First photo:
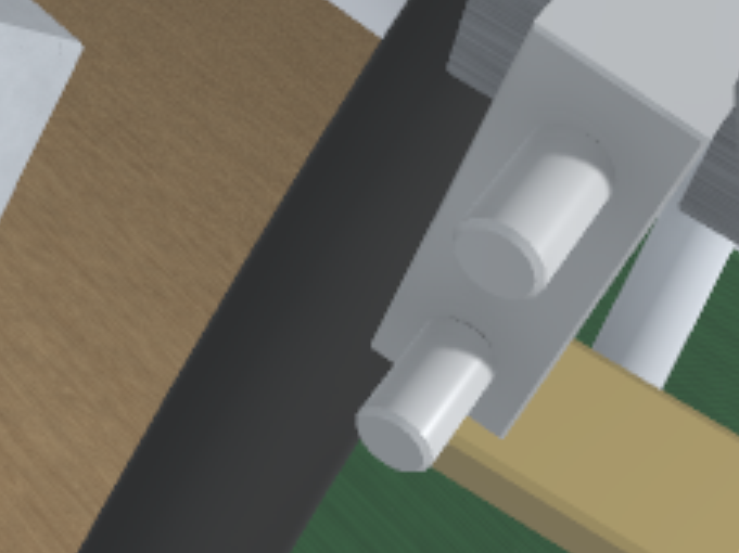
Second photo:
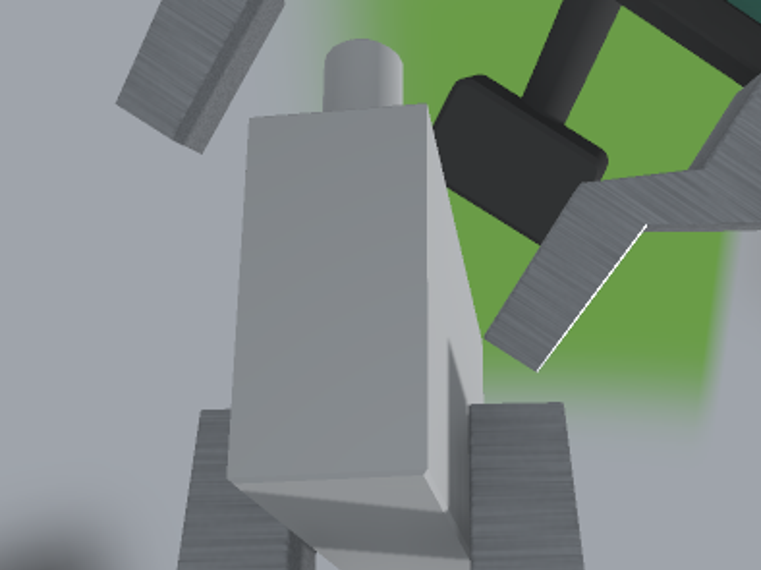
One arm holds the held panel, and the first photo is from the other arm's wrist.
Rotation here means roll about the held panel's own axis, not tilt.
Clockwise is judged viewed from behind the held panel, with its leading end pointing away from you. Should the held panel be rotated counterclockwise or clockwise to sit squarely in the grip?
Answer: clockwise
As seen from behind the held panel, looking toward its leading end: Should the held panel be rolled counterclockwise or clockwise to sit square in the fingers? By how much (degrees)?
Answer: clockwise, 5°
